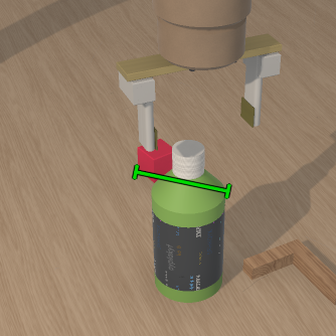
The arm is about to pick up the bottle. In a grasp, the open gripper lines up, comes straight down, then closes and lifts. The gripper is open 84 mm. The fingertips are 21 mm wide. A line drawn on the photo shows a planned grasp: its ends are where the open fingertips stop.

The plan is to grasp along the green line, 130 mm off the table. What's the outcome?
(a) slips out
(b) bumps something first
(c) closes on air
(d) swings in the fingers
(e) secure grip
a
